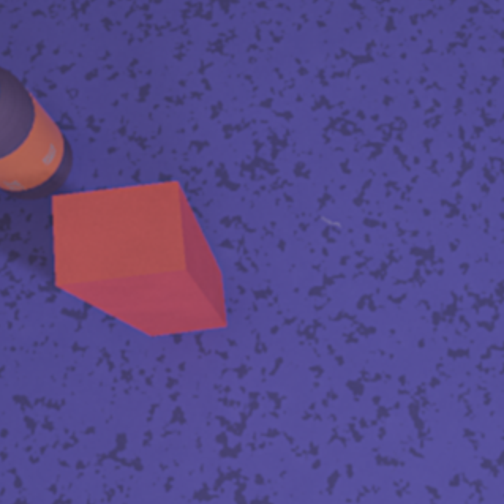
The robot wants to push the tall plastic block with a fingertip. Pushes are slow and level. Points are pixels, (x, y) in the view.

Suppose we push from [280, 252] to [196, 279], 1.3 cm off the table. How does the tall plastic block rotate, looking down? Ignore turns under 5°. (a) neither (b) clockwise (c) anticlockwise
c
